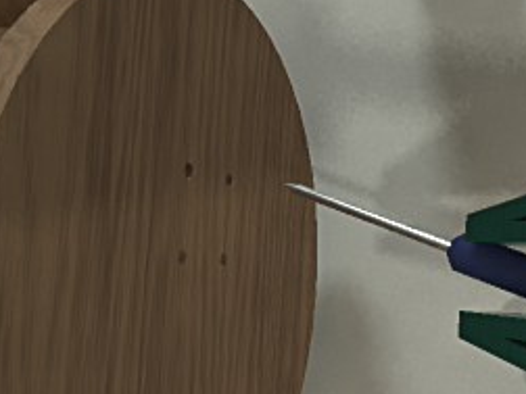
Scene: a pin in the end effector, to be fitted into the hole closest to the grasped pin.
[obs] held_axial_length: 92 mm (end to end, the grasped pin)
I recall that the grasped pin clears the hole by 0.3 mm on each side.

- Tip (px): (284, 184)
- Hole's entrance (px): (188, 169)
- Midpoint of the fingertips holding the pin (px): (491, 278)
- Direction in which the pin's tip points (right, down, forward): [-0.87, -0.33, 0.36]
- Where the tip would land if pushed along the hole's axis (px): (189, 179)
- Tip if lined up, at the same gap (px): (283, 174)
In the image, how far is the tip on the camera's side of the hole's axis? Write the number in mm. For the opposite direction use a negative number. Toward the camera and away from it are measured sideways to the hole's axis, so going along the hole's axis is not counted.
0
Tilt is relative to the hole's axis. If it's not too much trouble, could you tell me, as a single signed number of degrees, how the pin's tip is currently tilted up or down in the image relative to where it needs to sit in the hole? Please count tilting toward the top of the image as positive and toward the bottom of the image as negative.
+15°
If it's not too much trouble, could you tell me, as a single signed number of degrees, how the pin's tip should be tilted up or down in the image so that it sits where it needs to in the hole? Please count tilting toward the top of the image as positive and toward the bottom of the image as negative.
-15°
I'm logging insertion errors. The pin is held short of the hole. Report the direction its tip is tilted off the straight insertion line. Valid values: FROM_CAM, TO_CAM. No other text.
FROM_CAM
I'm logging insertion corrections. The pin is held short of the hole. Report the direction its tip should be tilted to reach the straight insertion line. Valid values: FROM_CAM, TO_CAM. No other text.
TO_CAM
